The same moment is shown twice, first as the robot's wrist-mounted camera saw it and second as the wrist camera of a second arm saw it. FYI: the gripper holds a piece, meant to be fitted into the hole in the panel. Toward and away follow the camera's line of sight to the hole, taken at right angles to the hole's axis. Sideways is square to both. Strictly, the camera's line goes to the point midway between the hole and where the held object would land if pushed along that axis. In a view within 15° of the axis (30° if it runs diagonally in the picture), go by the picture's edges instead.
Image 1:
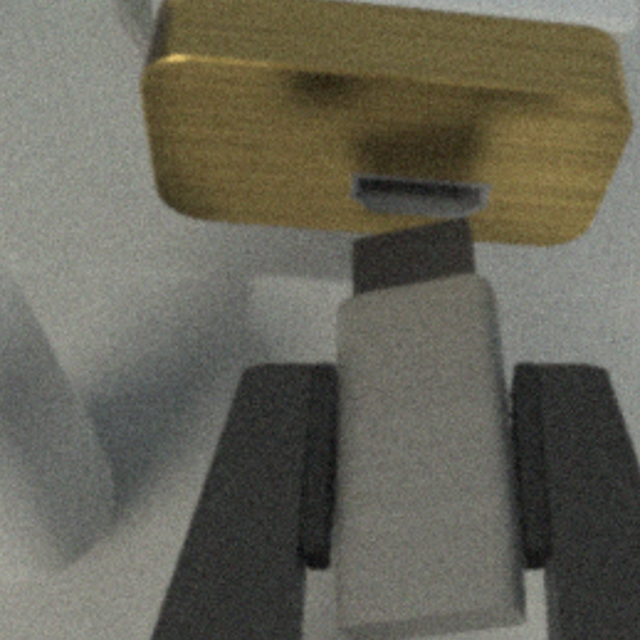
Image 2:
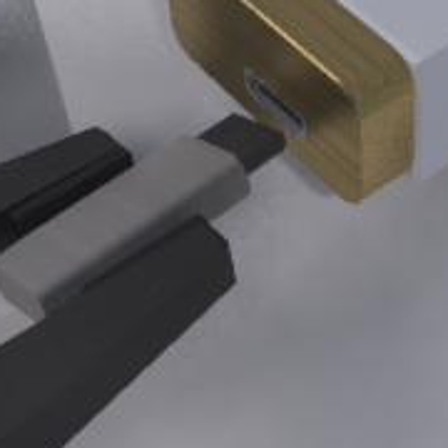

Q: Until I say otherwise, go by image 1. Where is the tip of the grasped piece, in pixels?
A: (414,237)
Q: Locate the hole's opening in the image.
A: (419,197)
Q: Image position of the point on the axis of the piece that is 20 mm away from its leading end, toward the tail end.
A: (421,387)
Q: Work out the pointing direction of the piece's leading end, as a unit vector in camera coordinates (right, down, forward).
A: [-0.05, -0.82, 0.57]
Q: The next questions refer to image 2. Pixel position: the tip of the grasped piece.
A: (262,132)
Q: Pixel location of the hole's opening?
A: (275,106)
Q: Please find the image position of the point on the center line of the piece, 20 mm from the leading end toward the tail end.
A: (160,201)
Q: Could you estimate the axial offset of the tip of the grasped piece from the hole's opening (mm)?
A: 2.7 mm
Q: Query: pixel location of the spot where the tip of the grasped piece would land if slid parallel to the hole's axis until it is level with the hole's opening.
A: (276,124)
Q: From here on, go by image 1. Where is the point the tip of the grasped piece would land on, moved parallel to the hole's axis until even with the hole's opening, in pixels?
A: (414,218)
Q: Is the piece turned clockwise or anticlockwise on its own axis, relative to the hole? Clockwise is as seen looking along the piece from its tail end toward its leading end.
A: anticlockwise
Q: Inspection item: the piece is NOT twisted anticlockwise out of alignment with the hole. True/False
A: False
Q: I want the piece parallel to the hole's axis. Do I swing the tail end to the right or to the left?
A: left
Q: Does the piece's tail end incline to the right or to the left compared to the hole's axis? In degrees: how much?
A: right, 3°
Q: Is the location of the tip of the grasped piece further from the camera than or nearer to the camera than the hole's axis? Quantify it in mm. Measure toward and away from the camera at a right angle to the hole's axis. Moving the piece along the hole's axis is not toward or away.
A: further, 4.1 mm
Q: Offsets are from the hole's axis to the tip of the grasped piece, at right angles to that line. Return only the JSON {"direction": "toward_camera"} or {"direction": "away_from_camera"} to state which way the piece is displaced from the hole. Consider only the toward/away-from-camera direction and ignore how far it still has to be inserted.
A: {"direction": "away_from_camera"}
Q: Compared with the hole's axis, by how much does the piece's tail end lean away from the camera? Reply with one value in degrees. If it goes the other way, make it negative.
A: 1
